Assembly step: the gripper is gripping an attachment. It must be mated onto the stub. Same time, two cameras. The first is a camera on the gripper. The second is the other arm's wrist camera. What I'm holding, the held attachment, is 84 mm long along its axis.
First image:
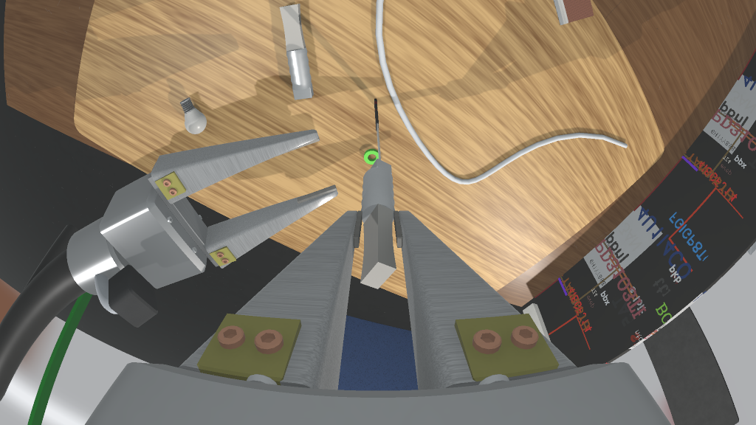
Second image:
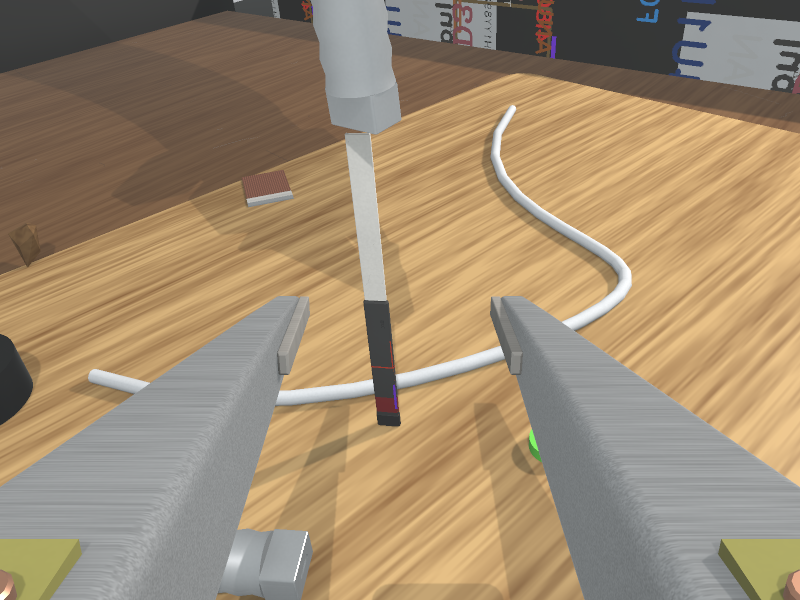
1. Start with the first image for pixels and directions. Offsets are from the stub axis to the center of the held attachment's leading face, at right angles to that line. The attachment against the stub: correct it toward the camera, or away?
toward the camera

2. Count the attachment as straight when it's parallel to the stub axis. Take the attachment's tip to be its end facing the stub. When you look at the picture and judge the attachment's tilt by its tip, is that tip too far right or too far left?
The tip is too far right.

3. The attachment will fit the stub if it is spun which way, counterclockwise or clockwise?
counterclockwise

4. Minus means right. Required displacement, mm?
-1.6 mm

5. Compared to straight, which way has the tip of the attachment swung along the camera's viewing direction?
Away from the camera

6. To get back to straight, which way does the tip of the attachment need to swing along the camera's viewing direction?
Toward the camera

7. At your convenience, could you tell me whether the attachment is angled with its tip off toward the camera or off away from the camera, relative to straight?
Away

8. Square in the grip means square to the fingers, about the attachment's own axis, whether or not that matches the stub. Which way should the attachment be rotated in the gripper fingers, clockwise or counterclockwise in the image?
Counterclockwise

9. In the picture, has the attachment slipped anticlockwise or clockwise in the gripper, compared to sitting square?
clockwise

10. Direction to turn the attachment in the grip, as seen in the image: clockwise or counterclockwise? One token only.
counterclockwise
